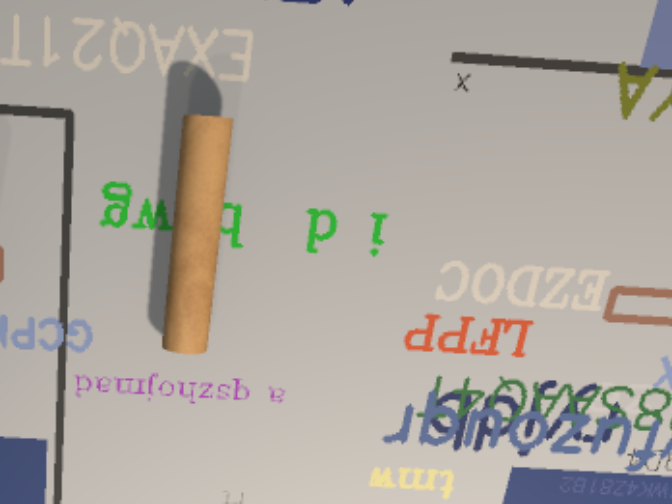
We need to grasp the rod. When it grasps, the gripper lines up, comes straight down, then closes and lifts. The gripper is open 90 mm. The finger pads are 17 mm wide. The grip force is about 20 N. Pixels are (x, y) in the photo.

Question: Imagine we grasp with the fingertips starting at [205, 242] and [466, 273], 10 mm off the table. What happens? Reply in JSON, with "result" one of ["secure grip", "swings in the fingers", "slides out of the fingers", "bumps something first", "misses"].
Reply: {"result": "bumps something first"}
